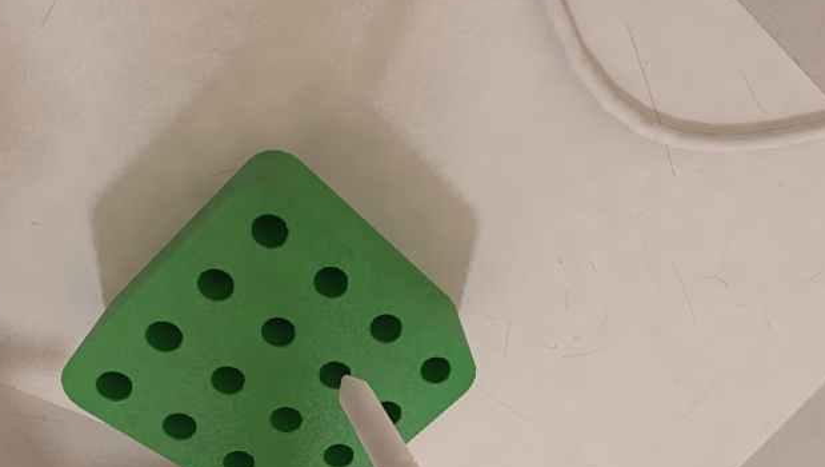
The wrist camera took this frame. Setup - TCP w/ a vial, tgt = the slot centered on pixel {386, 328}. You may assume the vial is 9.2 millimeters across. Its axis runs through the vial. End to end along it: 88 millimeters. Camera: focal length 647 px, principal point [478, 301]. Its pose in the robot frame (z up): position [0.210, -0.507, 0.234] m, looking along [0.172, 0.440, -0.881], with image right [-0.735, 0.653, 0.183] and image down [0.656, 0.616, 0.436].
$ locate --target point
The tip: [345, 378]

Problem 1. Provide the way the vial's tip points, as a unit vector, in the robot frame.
[0.19, -0.23, -0.96]

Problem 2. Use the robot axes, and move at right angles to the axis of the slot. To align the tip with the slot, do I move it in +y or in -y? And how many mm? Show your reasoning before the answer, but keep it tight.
Move right ≈ 13.2 mm, along [-0.73, 0.68, 0.00]
Move away from the camera ≈ 0.0 mm, along [0.68, 0.73, 0.00]
y: 13.2 × 0.68 + 0.0 × 0.73 = 9.0 mm
=> +y, 9.0 mm

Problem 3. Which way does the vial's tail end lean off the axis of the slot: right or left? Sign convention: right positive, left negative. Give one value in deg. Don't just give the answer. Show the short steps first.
Tip at [345, 378]
30 mm back along its center line: [381, 440]
If it were straight, that would be at [346, 443]
The difference has a component of 35.5 px right
At about 4.06 px/mm, that's 35.5 / 4.06 = 8.7 mm
Its tail end leans asin(8.7 / 30) = 17° that way, so its tip points left
=> 17

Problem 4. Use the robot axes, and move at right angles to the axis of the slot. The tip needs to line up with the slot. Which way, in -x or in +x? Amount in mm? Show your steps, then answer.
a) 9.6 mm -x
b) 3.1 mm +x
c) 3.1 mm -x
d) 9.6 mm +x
Move right ≈ 13.2 mm, along [-0.73, 0.68, 0.00]
Move away from the camera ≈ 0.0 mm, along [0.68, 0.73, 0.00]
x: 13.2 × -0.73 + 0.0 × 0.68 = -9.6 mm
=> a

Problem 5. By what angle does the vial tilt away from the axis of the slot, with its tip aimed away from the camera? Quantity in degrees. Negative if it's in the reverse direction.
-2

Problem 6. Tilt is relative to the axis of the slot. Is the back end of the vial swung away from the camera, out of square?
Yes
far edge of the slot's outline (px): [386, 342]
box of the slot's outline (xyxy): [370, 314, 401, 342]
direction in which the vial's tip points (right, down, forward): [-0.46, -0.43, 0.78]
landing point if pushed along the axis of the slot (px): [345, 331]
